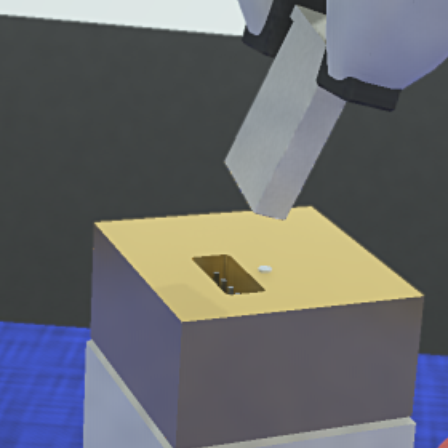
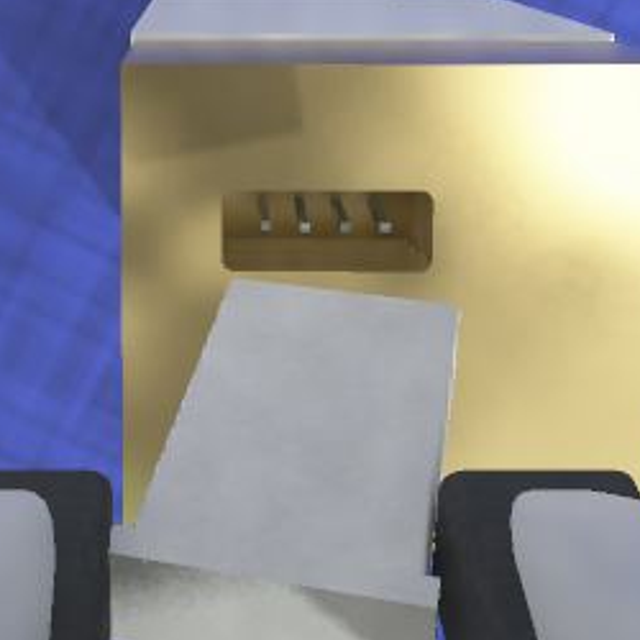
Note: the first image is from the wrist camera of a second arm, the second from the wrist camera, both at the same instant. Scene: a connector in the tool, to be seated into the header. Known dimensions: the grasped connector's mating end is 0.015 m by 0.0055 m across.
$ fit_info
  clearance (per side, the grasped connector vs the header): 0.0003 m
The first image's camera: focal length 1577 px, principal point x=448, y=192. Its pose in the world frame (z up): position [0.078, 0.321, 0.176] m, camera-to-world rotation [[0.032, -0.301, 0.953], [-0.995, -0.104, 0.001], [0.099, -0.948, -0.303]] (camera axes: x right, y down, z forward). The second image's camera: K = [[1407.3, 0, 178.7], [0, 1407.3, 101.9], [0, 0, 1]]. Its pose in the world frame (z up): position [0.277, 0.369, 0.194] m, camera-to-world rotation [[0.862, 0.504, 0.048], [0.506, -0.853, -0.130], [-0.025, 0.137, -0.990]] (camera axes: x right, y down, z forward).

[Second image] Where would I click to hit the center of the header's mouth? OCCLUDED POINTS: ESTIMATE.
x=327, y=231
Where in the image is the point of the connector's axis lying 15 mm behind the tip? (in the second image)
x=303, y=472
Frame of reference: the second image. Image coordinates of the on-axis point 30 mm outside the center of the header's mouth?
x=371, y=359
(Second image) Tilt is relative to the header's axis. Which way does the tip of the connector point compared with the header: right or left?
Right
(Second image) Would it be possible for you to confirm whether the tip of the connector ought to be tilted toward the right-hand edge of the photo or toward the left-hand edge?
It ought to be tilted toward the left-hand edge.
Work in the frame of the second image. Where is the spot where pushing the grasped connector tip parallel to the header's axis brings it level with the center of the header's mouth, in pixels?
x=326, y=274
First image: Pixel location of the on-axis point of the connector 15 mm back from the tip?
x=297, y=104
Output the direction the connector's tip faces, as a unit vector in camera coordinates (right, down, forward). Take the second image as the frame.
[0.24, -0.42, 0.87]
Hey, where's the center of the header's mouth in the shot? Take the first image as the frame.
x=227, y=274
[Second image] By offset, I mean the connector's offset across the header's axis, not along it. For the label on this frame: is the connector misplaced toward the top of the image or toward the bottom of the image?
Bottom
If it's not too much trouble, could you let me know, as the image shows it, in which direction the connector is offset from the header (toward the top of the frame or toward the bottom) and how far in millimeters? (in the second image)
Toward the bottom of the frame, 3.3 mm
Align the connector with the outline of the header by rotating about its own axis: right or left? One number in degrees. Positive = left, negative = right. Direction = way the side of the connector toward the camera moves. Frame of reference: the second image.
1
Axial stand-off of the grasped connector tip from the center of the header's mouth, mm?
12.7 mm
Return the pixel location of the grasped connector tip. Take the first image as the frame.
x=253, y=191
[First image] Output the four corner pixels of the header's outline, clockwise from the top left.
x=189, y=257, x=228, y=254, x=267, y=291, x=227, y=295
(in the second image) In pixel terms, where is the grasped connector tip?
x=341, y=324
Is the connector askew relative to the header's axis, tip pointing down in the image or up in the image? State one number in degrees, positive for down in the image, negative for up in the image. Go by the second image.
-17
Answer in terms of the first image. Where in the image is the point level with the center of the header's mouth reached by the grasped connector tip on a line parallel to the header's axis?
x=248, y=272
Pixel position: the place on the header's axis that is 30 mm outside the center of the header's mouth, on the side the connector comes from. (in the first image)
x=239, y=77
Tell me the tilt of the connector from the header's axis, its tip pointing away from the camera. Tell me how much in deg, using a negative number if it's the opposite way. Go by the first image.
6
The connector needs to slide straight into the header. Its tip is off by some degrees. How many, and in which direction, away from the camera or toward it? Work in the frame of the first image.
6 degrees, away from the camera.
